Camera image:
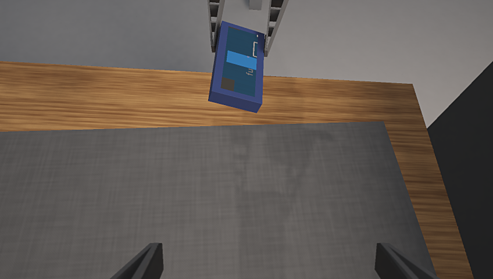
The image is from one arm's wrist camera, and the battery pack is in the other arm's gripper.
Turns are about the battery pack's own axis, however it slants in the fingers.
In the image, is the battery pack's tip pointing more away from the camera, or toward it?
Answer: Toward

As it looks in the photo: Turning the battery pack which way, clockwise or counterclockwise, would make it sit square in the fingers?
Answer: Counterclockwise

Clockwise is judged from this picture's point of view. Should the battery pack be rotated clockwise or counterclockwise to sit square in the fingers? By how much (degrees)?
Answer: Counterclockwise, 17°

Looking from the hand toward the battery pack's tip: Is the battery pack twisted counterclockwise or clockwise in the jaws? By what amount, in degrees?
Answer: Counterclockwise, 17°
